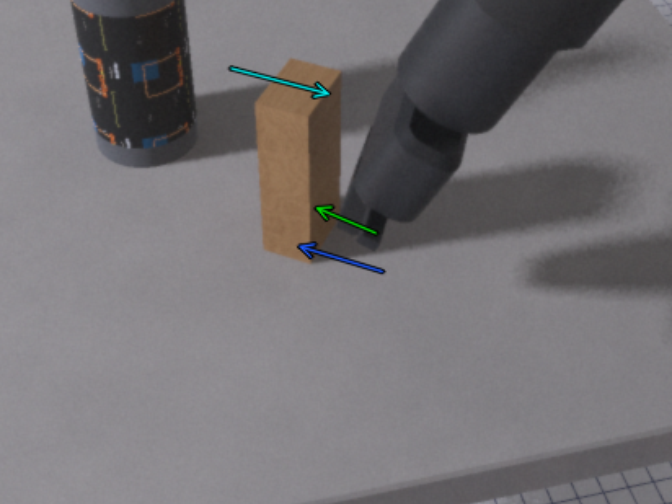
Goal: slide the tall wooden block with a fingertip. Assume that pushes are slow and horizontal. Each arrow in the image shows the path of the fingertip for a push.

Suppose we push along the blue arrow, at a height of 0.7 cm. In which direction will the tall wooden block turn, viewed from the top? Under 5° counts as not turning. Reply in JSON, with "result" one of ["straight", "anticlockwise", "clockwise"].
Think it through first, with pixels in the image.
The push goes from [382, 271] to [300, 246].
In the image, it goes mostly left.
The center of mass is at [300, 164]. Projected to the push's height, it's at [302, 224].
The push's line passes below the center of mass.
Pushing left, below the center of mass, turns it clockwise.
Answer: {"result": "clockwise"}
